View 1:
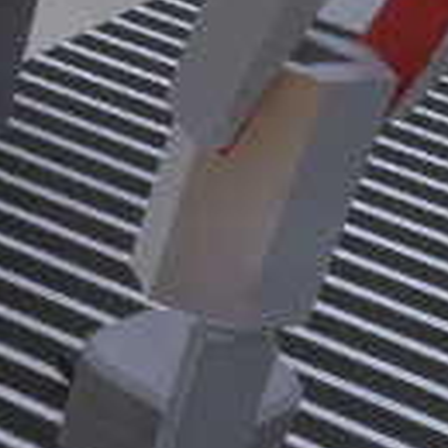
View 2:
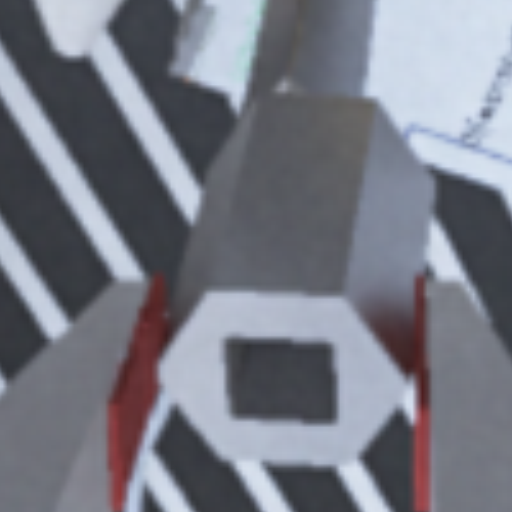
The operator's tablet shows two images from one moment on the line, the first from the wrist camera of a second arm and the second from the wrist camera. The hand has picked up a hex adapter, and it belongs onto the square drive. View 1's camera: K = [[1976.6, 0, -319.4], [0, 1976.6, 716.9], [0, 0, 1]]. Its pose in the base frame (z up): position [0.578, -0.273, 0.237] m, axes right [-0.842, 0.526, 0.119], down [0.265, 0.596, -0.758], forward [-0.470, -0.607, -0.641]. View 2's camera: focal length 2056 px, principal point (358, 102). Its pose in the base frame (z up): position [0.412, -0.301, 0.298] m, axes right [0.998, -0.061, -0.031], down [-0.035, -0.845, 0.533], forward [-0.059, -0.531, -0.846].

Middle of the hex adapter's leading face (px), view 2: (321, 175)
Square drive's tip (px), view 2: (296, 136)
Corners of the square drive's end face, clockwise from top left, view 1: (203, 305), (268, 316), (275, 343), (208, 331)
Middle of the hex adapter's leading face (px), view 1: (216, 294)
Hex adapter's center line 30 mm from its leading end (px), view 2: (281, 379)
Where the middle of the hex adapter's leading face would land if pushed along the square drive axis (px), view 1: (209, 317)
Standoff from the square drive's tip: 3.0 mm
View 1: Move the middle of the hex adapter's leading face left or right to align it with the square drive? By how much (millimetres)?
Right, 3.6 mm
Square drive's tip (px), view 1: (238, 323)
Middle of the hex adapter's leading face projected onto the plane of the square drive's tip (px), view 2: (324, 156)
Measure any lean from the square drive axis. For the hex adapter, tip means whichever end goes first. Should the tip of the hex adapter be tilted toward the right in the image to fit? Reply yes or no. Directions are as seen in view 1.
yes
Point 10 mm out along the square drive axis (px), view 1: (263, 246)
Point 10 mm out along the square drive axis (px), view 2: (285, 198)
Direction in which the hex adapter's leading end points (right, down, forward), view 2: [0.10, -0.57, 0.82]
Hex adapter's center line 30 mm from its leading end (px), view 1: (299, 50)
